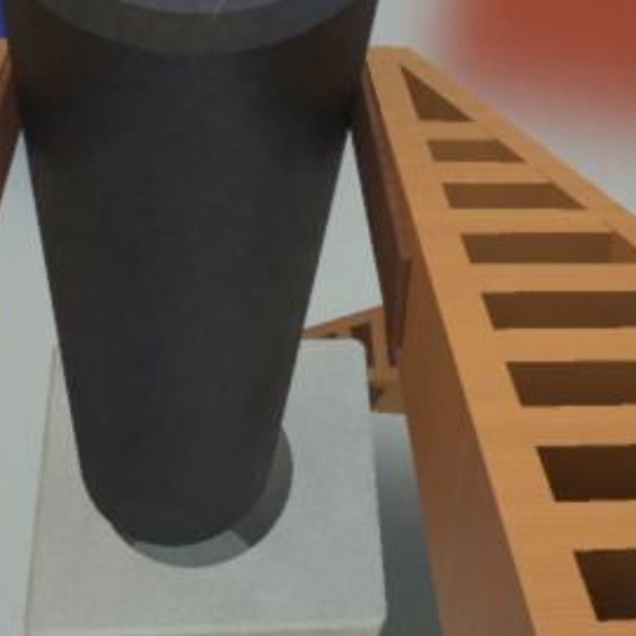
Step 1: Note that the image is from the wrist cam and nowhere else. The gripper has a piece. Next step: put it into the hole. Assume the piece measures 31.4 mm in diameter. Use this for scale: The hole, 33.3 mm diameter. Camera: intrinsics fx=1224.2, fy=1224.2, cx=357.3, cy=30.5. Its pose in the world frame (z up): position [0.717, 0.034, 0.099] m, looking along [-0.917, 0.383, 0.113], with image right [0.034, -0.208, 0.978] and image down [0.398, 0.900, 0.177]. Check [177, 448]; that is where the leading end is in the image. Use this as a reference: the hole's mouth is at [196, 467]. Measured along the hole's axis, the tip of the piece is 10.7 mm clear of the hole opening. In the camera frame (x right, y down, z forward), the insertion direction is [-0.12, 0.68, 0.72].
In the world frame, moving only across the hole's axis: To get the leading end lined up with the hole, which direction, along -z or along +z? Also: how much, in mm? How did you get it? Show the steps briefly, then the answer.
Move right ≈ 3.2 mm, along [-0.06, -0.12, 0.99]
Move to the far side ≈ 1.5 mm, along [-0.92, -0.39, -0.10]
z: 3.2 × 0.99 + 1.5 × -0.1 = 3.0 mm
Answer: 3.0 mm +z

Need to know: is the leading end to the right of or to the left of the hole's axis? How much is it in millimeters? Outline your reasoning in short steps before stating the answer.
Leading end at [177, 448], hole at [196, 467]
Gap along the axis ≈ 10.7 mm
Pushed straight in, it lands at [176, 476]
Its miss has a component of 18.7 px left
Scale that way ≈ 5.93 px/mm
Offset = 18.7 / 5.93 = 3.2 mm
Answer: 3.2 mm left

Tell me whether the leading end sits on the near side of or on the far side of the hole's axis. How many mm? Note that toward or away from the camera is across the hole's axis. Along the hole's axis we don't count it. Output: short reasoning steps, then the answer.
Leading end at [177, 448], hole at [196, 467]
Gap along the axis ≈ 10.7 mm
Pushed straight in, it lands at [176, 476]
Its miss has a component of 8.3 px to the near side
Scale that way ≈ 5.74 px/mm
Offset = 8.3 / 5.74 = 1.4 mm
Answer: 1.4 mm to the near side

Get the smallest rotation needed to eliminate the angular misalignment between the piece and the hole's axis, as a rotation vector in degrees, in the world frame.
[0, 1, -6]

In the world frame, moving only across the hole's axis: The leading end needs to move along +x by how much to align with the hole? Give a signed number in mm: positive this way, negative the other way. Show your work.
Move right ≈ 3.2 mm, along [-0.06, -0.12, 0.99]
Move to the far side ≈ 1.5 mm, along [-0.92, -0.39, -0.10]
x: 3.2 × -0.06 + 1.5 × -0.92 = -1.6 mm
Answer: -1.6

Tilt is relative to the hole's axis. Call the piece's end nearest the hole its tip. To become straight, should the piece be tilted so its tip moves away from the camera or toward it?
It should be tilted so its tip moves toward the camera.

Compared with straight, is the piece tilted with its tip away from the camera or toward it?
It's tilted with its tip away from the camera.

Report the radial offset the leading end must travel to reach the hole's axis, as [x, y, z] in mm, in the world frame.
[-1.5, -0.9, 3.0]
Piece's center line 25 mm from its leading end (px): [179, 393]
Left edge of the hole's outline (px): [97, 467]
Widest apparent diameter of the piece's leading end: 173 px
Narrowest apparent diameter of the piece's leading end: 164 px
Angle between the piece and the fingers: 62 degrees
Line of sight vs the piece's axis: 18 degrees
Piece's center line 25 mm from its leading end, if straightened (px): [180, 375]
